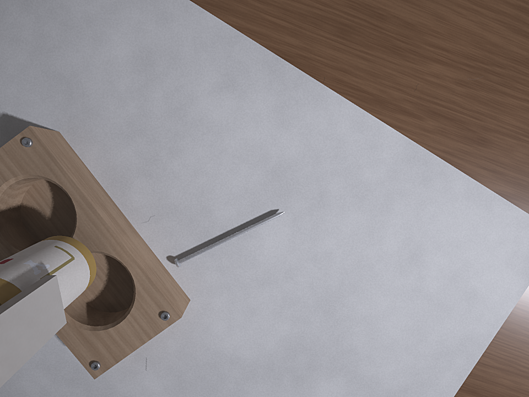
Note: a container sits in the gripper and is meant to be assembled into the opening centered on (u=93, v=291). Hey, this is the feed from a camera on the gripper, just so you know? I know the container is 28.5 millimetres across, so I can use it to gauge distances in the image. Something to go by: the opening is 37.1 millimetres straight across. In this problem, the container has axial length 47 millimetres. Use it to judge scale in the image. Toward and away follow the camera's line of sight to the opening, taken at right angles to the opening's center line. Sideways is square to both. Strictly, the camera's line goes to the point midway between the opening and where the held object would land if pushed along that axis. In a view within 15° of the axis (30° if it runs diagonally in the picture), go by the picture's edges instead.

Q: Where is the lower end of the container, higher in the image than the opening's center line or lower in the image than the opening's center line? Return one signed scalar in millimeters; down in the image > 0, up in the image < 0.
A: -17.5
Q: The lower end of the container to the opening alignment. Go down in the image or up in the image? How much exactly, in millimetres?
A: Down, 17.5 mm
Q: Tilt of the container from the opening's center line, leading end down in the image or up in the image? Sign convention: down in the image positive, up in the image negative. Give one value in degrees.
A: -6
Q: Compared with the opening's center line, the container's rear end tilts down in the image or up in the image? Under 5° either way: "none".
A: Down
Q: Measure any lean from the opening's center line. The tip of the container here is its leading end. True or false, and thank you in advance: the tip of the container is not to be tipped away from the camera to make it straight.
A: False
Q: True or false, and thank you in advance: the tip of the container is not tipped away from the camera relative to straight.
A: True
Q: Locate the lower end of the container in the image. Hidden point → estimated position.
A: (67,263)
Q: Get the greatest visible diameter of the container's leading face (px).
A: 56 px
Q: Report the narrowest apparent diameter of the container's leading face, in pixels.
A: 47 px
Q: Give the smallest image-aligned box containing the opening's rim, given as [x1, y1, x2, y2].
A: [54, 254, 132, 328]
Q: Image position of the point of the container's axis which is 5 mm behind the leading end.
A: (60,268)
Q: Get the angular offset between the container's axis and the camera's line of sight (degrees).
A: 41°
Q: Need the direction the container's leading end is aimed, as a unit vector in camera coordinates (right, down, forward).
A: [0.00, -0.23, 0.97]
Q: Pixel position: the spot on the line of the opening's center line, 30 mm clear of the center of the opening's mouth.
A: (49,323)
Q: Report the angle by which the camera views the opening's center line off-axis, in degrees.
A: 35°
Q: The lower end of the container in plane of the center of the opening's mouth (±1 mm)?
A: No
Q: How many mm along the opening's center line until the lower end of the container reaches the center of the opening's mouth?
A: 6.2 mm
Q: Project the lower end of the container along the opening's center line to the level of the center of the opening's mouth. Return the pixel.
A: (75,259)
